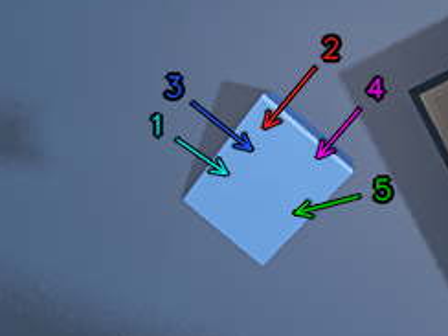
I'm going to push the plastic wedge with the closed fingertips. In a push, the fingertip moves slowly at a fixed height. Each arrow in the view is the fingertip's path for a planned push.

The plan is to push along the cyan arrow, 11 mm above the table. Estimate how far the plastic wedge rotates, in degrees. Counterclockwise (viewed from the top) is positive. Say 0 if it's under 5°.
13
